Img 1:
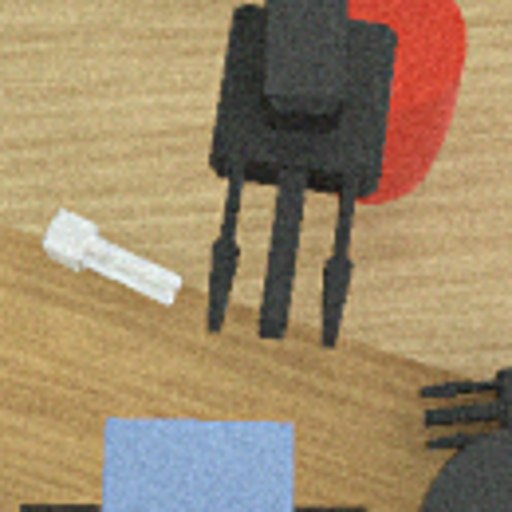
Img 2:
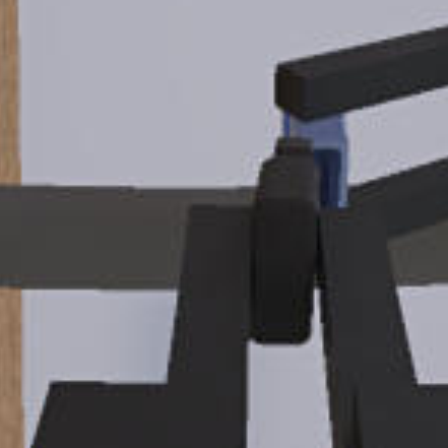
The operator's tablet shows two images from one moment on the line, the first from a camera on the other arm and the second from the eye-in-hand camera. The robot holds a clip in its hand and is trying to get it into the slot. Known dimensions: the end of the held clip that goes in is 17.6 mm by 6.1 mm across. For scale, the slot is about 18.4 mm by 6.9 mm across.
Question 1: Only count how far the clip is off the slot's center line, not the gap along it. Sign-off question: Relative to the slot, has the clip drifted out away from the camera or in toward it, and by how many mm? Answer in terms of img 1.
Out away from the camera, 6.3 mm
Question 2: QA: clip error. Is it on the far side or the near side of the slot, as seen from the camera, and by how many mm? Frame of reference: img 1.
Far side, 6.3 mm
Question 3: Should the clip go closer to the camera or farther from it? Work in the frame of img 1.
Closer
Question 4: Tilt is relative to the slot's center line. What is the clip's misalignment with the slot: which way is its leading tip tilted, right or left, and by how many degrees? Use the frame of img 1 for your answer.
Left, 7 degrees
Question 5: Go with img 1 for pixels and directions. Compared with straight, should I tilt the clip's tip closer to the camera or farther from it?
Farther from the camera.
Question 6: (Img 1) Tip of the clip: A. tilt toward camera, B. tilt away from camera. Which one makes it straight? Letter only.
B
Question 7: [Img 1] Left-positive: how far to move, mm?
8.1 mm
